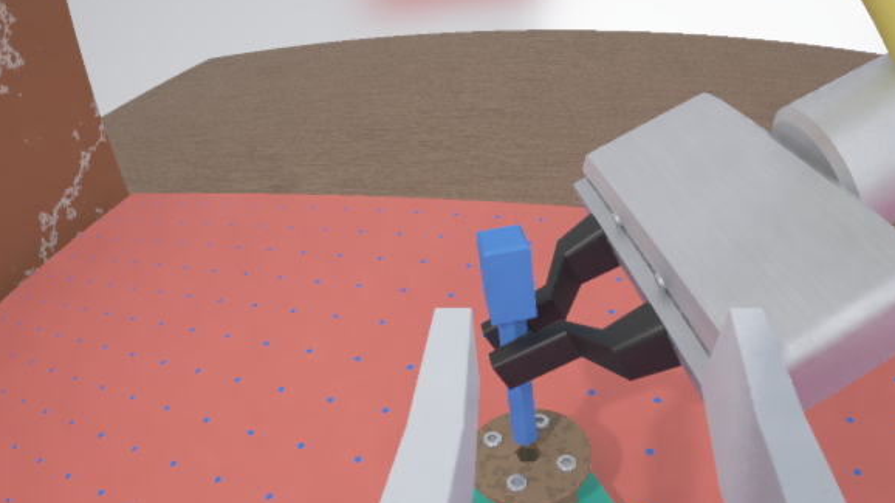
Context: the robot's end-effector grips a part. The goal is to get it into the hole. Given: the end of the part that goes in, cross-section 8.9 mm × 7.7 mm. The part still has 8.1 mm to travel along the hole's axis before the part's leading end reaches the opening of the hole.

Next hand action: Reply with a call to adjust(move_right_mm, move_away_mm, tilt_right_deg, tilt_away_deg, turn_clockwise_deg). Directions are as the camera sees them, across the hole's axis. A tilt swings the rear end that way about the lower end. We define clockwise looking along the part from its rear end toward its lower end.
adjust(0.7, -0.8, 0, 0, -12)
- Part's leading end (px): (524, 436)
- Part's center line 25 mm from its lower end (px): (518, 384)
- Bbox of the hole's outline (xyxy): [516, 443, 541, 461]
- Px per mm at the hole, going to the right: 2.9
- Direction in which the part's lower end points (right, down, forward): [0.08, 0.80, 0.59]
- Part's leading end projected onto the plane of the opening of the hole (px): (526, 450)
